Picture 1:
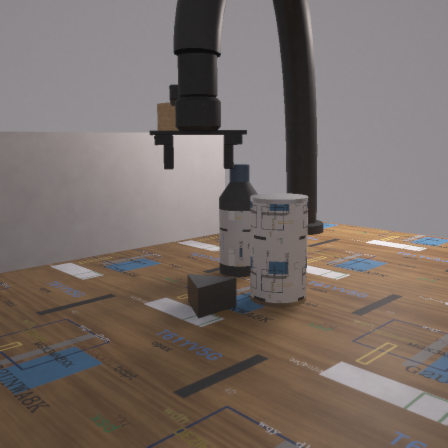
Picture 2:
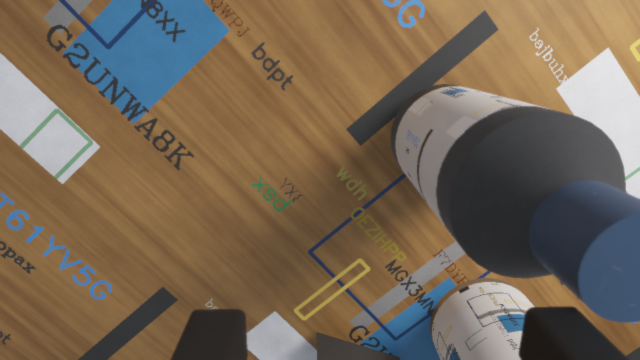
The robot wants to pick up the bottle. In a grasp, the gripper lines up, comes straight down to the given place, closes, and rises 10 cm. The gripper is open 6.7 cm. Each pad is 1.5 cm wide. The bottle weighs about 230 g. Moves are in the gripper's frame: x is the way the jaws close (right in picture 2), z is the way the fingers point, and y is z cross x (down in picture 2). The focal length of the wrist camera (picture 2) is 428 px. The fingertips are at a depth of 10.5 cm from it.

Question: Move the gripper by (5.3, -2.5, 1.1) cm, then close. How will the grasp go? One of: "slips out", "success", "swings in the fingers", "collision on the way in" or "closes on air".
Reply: success

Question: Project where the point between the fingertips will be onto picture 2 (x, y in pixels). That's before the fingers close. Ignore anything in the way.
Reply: (588, 218)

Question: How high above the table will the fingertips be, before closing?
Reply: 13.7 cm

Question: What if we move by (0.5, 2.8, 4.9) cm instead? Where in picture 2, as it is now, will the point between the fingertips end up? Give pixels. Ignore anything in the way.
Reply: (371, 310)

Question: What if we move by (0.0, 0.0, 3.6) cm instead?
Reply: (365, 261)
